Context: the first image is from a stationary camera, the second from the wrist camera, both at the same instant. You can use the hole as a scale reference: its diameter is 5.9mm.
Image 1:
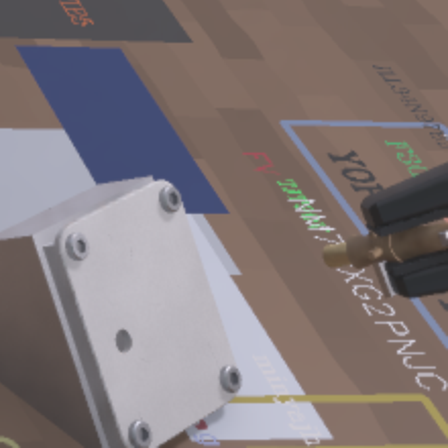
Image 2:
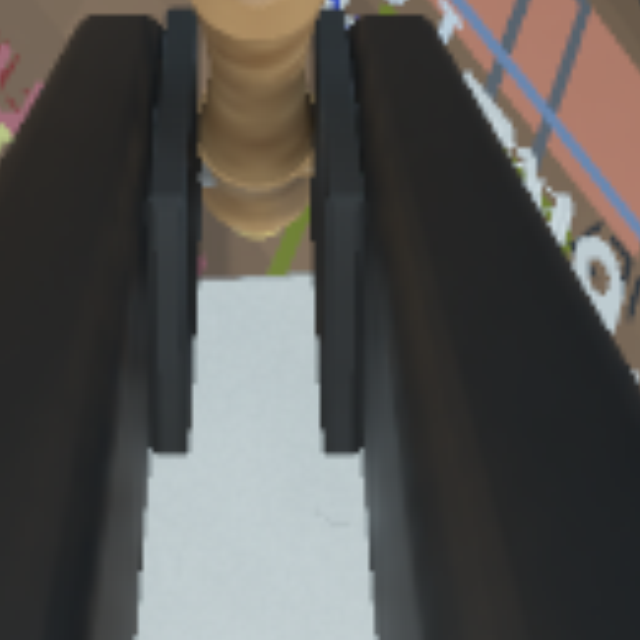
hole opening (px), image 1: (123, 341)
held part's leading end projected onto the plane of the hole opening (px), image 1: (111, 280)
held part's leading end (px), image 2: (257, 202)
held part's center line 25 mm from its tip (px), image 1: (424, 239)
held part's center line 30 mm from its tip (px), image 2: (257, 69)
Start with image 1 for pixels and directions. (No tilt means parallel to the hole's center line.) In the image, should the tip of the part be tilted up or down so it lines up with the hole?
up
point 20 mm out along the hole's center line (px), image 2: (112, 343)
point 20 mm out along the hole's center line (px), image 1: (185, 336)
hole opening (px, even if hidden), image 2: (133, 394)
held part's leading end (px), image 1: (329, 256)
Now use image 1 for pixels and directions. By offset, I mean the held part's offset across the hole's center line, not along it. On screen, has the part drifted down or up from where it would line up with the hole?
Up
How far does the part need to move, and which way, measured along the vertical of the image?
15.2 mm toward the bottom
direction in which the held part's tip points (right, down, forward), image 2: [0.00, 0.28, 0.96]
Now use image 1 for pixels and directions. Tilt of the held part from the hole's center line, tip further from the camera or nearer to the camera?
nearer
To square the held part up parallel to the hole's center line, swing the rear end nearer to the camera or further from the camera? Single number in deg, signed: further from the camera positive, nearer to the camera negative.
-3
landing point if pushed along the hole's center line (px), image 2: (287, 416)
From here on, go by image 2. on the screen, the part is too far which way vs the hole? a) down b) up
a
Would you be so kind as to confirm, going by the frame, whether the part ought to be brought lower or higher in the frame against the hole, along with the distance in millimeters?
Higher, 2.3 mm
